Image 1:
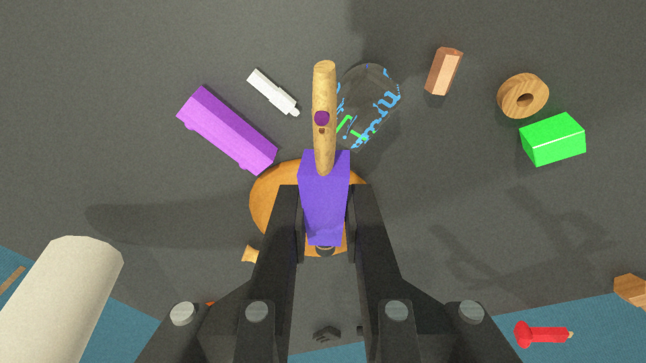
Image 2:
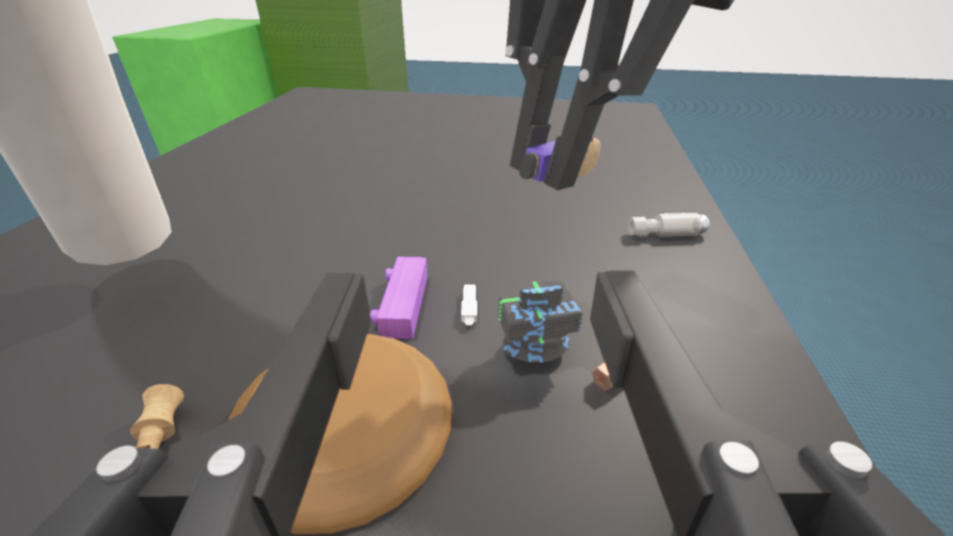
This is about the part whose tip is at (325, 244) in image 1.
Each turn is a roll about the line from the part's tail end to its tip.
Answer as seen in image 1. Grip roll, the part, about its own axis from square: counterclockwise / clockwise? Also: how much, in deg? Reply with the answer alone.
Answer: 4° clockwise
